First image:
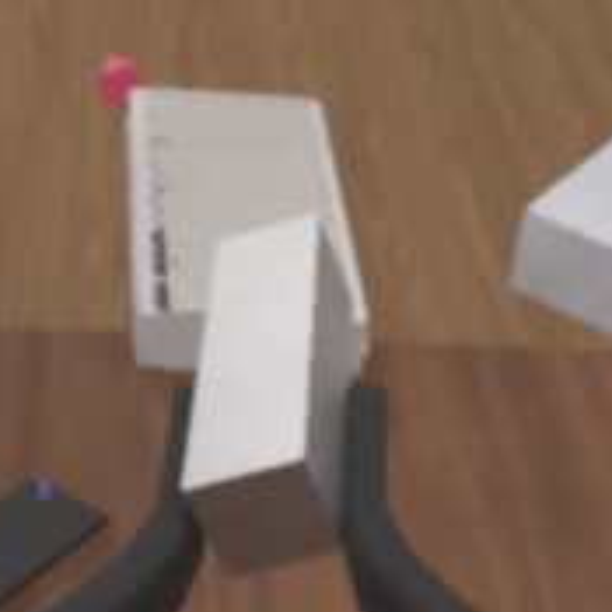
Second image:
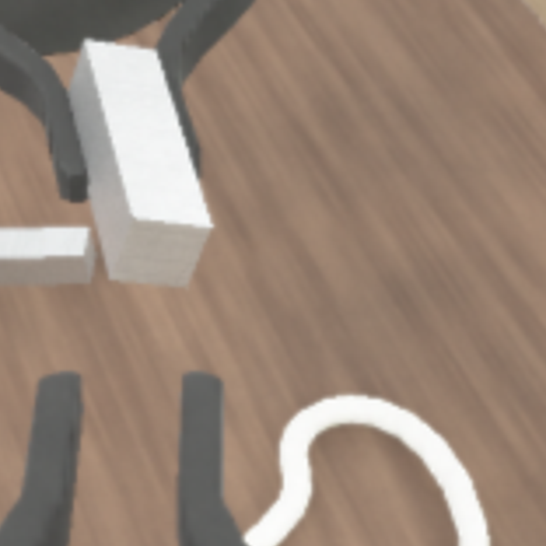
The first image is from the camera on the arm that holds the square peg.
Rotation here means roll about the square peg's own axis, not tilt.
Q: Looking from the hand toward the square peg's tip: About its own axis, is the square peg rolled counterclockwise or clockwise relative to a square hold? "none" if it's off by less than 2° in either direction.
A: counterclockwise

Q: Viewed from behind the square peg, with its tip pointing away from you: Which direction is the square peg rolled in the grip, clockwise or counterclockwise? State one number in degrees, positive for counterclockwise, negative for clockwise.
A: 19

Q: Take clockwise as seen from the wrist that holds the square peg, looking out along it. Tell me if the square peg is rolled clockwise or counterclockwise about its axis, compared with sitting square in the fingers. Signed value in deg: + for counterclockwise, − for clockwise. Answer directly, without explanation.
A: 19

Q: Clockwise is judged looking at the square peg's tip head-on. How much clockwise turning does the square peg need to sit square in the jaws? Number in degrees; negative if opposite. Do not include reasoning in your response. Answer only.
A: -19
